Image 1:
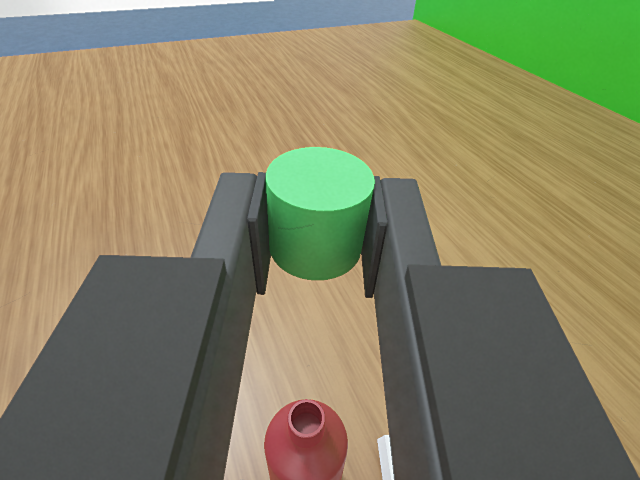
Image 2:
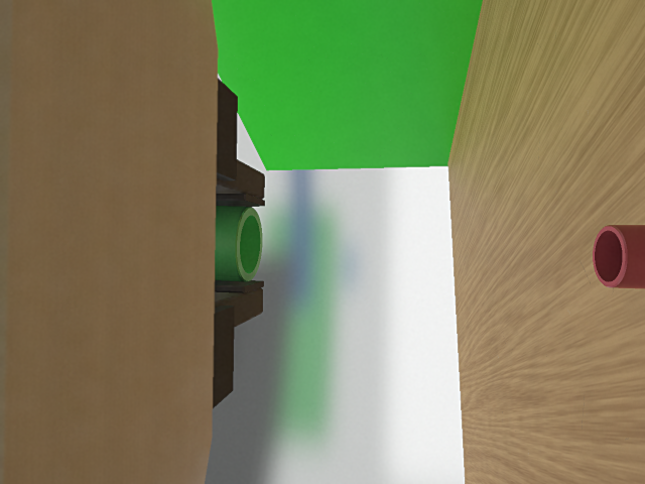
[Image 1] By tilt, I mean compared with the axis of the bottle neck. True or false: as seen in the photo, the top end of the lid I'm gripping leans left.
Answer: False

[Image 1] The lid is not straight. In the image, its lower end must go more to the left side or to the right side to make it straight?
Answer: right

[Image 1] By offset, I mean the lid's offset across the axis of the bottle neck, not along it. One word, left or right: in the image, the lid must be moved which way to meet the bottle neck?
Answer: left

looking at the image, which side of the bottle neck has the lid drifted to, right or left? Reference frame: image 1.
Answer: right

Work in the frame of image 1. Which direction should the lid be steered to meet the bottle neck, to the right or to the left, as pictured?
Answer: It should be steered to the left.

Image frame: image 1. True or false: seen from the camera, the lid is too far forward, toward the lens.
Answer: False

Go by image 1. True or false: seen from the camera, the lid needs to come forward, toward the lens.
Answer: True

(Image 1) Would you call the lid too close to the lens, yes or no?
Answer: No
